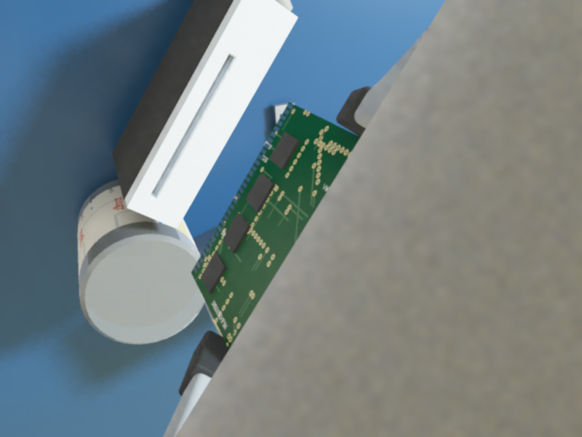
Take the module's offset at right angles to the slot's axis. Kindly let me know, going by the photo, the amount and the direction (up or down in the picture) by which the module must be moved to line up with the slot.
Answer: Up, 7.7 mm
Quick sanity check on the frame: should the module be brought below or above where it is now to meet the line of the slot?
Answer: Above
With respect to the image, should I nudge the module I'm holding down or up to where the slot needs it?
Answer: up
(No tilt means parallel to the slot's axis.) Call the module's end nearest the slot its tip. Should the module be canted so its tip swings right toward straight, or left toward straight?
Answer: Right
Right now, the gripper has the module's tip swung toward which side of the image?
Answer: Left
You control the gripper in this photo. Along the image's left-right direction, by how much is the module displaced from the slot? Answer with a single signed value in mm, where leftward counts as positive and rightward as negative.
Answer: -4.8 mm
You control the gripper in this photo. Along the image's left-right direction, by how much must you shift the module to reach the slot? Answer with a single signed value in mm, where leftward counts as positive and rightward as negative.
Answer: +4.8 mm
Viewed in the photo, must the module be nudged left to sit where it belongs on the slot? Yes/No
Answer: Yes
